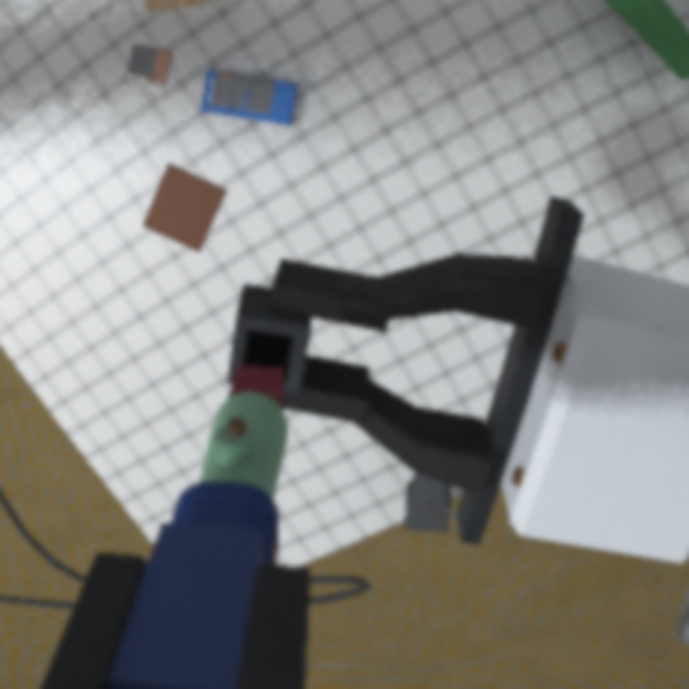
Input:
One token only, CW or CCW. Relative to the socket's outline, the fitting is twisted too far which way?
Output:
CCW

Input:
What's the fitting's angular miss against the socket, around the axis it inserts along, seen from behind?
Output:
8.1 degrees counterclockwise

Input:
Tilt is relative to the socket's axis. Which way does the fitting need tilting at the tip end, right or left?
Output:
Left

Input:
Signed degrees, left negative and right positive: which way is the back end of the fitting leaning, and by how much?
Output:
-2.8°

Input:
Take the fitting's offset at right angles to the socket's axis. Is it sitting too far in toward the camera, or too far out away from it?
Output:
Too far in toward the camera

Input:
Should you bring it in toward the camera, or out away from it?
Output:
Out away from it

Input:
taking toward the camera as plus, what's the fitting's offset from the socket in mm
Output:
+1.2 mm
